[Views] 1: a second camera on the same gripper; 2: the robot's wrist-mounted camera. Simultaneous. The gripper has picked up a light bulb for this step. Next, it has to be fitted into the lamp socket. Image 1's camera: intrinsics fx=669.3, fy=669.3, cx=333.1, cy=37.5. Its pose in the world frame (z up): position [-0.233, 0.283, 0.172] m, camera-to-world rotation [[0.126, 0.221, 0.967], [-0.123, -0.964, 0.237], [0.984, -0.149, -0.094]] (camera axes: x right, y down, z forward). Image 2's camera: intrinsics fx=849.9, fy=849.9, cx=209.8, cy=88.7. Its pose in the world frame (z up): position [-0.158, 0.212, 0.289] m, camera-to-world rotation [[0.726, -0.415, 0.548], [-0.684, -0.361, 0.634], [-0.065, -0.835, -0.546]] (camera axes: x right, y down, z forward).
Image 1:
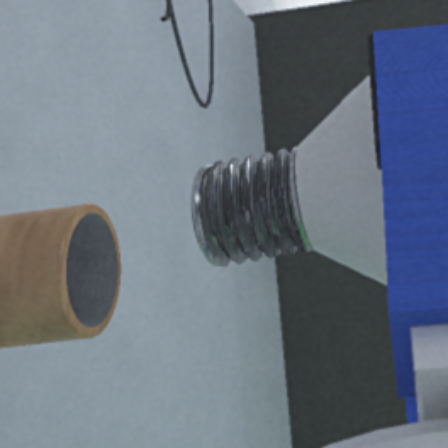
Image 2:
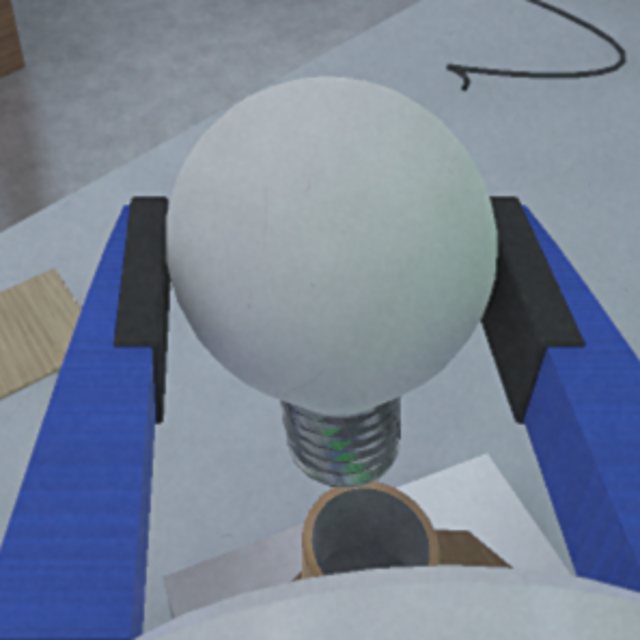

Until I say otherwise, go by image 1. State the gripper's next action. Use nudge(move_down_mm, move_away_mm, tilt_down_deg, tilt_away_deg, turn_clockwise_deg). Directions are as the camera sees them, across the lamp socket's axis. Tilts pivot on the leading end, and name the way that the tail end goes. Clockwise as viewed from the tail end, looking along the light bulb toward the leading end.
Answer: nudge(9.3, -0.3, 3, 3, 0)

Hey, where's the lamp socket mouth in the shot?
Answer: [93, 268]

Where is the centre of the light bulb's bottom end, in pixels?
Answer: [209, 215]

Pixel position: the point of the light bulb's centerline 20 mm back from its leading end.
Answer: [286, 201]

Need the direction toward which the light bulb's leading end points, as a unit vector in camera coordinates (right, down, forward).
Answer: [-0.97, 0.21, 0.13]

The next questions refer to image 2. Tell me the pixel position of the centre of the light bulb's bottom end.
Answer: [343, 437]

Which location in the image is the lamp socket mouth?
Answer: [370, 542]

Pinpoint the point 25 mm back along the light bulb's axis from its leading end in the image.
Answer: [337, 363]

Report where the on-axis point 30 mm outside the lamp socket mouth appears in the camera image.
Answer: [375, 467]

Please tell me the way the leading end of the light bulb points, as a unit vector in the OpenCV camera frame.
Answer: [0.13, 0.83, 0.54]

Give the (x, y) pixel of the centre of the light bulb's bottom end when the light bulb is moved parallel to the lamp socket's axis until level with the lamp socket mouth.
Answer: [340, 514]

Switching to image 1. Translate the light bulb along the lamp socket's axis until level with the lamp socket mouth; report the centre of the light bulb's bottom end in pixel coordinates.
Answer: [93, 230]

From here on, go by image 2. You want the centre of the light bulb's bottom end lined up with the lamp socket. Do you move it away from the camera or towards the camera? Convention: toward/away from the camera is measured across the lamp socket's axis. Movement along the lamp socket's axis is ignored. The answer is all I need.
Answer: Towards

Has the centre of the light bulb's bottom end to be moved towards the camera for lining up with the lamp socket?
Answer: Yes
